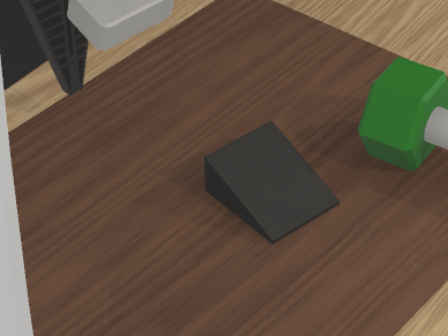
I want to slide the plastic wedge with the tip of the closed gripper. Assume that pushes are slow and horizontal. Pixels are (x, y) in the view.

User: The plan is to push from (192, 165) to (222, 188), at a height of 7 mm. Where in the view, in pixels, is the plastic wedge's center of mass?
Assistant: (262, 178)

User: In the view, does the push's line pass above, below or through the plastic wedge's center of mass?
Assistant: Below it

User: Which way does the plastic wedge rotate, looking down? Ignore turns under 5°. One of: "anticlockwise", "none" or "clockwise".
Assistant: anticlockwise
